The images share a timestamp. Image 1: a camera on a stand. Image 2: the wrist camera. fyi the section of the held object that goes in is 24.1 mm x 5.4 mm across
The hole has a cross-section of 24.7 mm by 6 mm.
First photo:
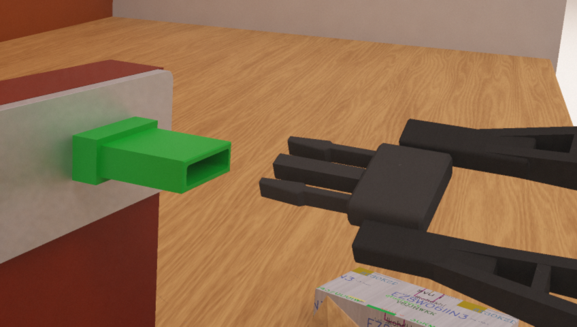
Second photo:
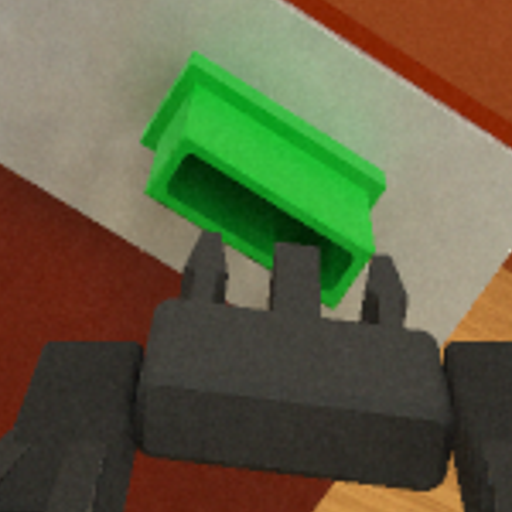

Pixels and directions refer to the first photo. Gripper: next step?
Turn the held object 25° clockwise, as seen from its rear end. Move the held object 0.0040 m down in the image and 0.0017 m towards the camera. Then guide it straight in.

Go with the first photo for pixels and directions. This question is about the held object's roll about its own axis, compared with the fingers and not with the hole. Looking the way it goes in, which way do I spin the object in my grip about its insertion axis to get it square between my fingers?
Counterclockwise

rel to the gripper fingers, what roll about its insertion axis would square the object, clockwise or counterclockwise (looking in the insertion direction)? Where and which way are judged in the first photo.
counterclockwise
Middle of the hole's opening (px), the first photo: (208, 166)
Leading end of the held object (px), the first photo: (276, 165)
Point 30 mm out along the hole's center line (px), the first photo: (304, 185)
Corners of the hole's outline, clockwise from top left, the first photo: (186, 166), (229, 148), (228, 167), (186, 187)
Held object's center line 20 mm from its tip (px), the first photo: (342, 178)
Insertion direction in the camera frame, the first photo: [-0.91, -0.17, 0.38]
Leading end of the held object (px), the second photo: (293, 265)
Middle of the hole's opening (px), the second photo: (260, 223)
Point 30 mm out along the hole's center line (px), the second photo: (255, 306)
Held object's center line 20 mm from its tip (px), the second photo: (293, 328)
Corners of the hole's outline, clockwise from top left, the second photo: (188, 150), (357, 256), (330, 294), (162, 190)
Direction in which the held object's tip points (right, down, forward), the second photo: [0.00, -0.37, 0.93]
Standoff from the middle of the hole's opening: 0.0200 m
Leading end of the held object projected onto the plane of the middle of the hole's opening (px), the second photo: (293, 214)
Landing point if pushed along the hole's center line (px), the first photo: (213, 153)
